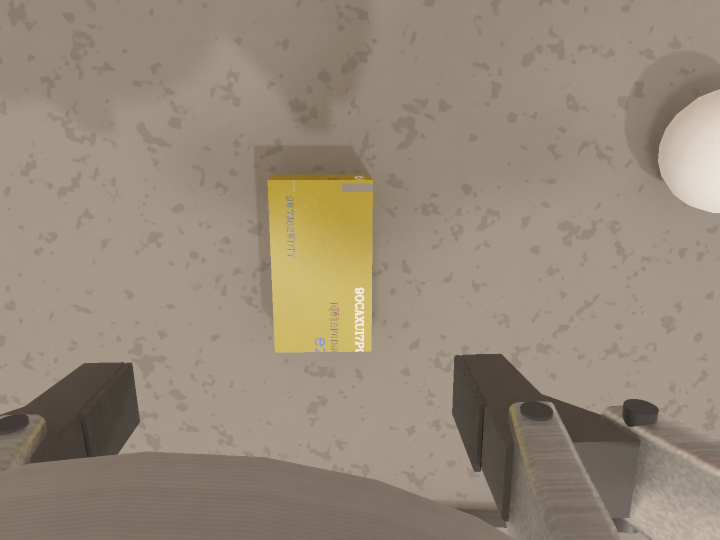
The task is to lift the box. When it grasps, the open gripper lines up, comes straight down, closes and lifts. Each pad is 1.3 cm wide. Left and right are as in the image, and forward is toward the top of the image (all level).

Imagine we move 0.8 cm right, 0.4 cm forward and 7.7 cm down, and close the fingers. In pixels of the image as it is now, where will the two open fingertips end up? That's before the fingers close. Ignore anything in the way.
[247, 269] and [431, 266]

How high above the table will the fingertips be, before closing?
2.8 cm

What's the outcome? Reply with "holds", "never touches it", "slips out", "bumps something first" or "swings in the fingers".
never touches it

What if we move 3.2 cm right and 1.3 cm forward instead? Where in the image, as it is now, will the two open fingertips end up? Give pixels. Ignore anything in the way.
[302, 326] and [624, 319]

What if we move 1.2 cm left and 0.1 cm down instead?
[77, 390] and [392, 382]

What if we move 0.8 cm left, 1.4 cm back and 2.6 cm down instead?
[150, 394] and [397, 388]

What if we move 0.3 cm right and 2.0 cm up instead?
[111, 453] and [499, 443]
